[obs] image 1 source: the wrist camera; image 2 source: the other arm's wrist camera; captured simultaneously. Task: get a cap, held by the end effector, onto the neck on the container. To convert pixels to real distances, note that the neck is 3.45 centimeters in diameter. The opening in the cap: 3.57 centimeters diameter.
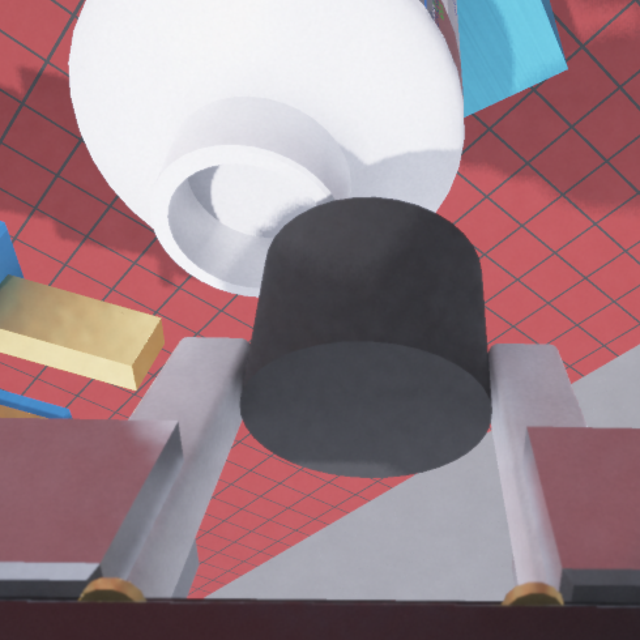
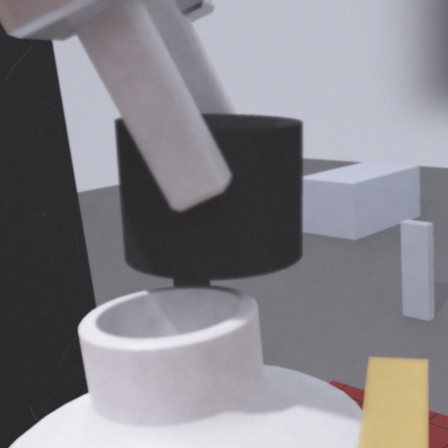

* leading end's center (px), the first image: [374, 279]
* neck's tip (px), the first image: [248, 230]
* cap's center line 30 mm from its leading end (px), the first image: [367, 418]
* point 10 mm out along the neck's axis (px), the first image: [239, 268]
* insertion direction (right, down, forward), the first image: [-0.01, -0.75, 0.66]
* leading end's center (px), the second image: [215, 255]
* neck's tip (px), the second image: [170, 311]
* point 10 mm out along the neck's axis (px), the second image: [163, 263]
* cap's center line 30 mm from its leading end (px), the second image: [210, 120]
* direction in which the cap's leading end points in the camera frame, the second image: [-0.02, 0.96, 0.29]
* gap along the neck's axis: 4.9 mm
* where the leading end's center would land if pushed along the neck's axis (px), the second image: [218, 275]
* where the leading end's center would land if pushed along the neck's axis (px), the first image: [375, 261]
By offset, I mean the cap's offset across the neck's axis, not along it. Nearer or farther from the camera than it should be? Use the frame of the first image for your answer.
farther
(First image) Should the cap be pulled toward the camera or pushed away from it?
pulled
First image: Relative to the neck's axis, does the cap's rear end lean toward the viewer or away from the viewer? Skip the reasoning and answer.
away
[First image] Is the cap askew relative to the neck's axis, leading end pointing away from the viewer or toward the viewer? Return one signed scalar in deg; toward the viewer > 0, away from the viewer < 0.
4
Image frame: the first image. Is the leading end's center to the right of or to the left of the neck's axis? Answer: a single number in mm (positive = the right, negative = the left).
23.4
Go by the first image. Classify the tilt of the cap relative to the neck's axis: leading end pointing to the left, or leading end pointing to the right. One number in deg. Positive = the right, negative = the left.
-1
